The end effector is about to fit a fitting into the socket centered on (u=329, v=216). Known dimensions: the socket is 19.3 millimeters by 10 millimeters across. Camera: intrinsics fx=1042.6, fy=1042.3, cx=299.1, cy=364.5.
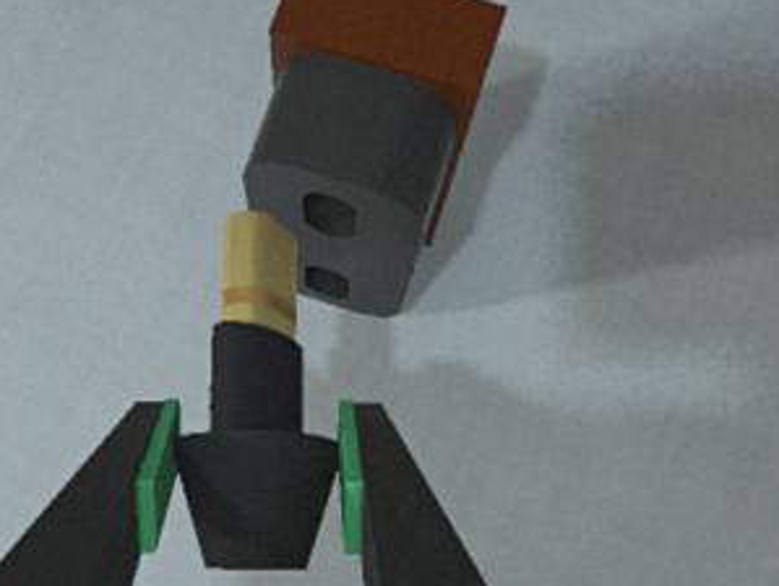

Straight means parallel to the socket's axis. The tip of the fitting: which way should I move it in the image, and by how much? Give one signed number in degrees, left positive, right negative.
-18°

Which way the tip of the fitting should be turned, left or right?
It should be turned to the right.

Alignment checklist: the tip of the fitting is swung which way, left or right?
left

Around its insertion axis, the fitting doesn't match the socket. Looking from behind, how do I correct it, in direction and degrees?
Clockwise by 22°

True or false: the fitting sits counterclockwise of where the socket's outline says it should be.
True.

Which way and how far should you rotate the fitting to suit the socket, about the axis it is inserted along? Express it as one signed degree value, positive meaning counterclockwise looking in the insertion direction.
-22°

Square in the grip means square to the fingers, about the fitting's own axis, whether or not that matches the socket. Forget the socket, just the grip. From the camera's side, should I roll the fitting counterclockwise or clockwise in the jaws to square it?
clockwise

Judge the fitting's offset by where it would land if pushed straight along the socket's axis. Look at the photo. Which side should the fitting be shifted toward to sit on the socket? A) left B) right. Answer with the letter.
B

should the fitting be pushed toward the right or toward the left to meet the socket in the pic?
toward the right

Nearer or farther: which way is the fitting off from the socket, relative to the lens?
Nearer
